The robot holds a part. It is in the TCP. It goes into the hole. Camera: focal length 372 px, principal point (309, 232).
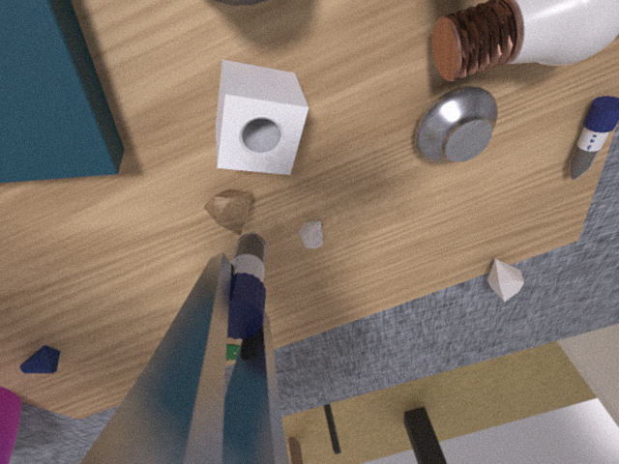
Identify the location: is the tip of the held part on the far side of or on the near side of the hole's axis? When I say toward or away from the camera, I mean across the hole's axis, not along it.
far side
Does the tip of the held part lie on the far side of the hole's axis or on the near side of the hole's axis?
far side
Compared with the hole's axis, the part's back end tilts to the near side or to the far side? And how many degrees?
near side, 19 deg
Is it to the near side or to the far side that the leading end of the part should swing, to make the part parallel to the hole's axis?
near side
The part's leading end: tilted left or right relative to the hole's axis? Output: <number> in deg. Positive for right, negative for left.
8
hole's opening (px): (261, 137)
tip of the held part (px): (253, 234)
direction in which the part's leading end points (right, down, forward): [-0.04, -0.47, 0.88]
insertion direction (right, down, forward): [-0.20, -0.71, 0.68]
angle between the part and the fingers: 0 deg
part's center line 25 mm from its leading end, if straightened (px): (259, 279)
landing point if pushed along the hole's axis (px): (249, 203)
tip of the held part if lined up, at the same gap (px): (267, 167)
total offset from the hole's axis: 36 mm
